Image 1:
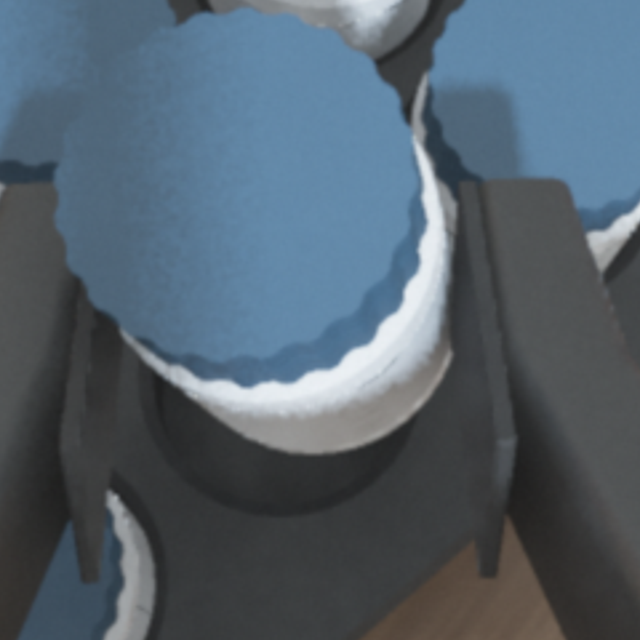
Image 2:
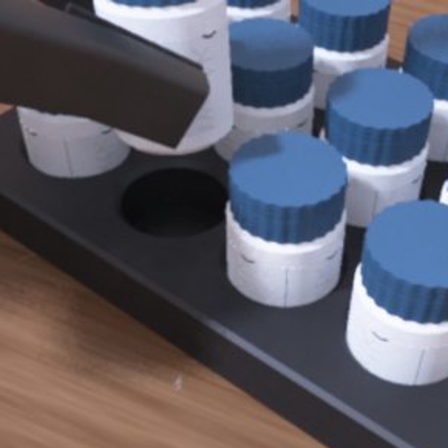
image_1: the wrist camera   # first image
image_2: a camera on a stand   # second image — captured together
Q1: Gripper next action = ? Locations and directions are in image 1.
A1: Swing the held workpiece's top 9 degrees to the right, pivoting on its bottom. Shift the held workpiece 4 mm to the left and 1 mm toward the bottom of the picture. Then guide it straight in.
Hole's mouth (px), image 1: (280, 373)
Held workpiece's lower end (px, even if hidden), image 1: (318, 313)
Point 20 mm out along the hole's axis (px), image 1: (279, 337)
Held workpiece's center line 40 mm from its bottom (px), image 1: (251, 209)
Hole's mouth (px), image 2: (174, 196)
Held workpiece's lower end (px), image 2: (175, 130)
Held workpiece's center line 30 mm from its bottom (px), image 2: (162, 13)
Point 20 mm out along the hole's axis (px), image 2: (169, 139)
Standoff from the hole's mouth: 26 mm
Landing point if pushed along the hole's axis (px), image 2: (181, 205)
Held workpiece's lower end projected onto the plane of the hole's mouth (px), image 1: (314, 362)
